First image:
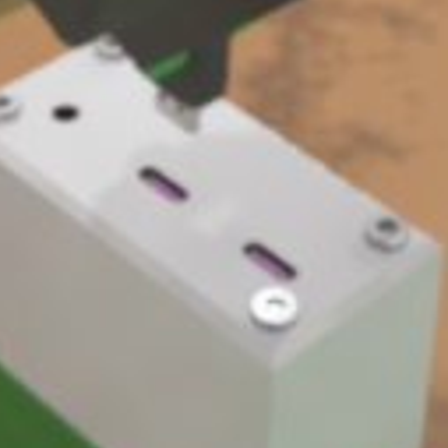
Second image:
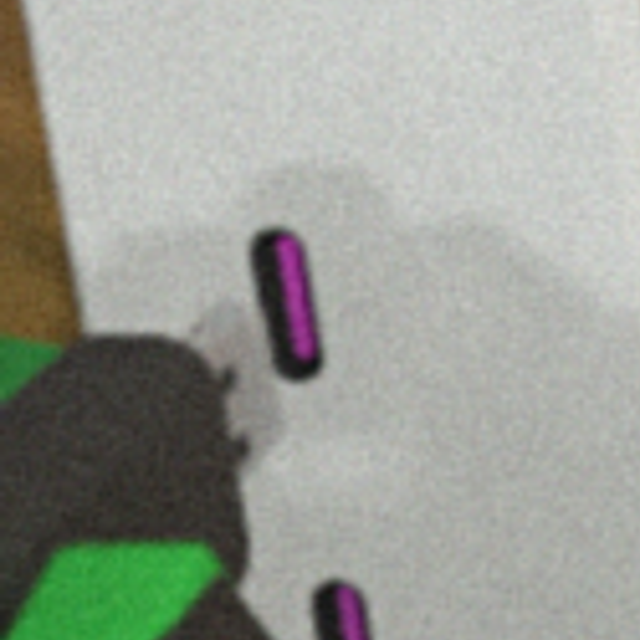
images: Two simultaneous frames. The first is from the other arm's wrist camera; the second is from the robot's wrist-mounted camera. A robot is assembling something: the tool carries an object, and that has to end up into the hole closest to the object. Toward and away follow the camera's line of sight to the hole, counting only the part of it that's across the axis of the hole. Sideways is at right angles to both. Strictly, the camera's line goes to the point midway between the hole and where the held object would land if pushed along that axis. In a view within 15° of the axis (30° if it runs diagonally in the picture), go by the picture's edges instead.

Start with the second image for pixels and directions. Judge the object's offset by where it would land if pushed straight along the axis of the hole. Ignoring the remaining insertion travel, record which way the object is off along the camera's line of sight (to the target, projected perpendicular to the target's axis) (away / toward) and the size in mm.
Toward, 3.6 mm
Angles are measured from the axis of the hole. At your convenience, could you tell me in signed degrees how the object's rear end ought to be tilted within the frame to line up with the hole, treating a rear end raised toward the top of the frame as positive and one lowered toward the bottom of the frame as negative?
+2°
